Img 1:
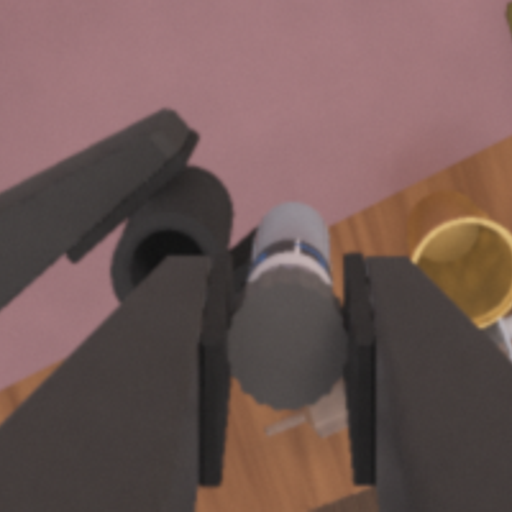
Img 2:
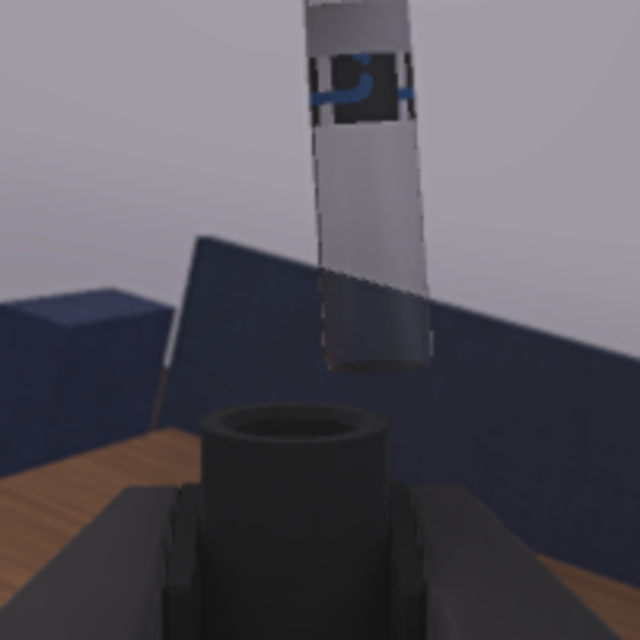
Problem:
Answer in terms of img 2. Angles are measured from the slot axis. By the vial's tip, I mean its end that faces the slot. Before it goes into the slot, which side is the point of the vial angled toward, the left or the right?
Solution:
It's angled toward the right.
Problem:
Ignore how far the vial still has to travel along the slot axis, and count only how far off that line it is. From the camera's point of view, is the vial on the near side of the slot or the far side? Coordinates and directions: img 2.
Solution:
The far side.
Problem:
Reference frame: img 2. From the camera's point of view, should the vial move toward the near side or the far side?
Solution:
Toward the near side.
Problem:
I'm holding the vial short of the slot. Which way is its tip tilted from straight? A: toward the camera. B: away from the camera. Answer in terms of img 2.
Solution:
A
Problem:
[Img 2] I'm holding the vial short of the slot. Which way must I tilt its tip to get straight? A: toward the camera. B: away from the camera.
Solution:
B
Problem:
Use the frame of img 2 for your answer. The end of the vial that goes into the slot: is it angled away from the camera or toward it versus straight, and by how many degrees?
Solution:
Toward the camera, 2°
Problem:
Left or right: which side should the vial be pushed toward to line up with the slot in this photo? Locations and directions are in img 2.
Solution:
left
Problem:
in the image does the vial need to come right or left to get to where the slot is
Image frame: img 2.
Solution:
left
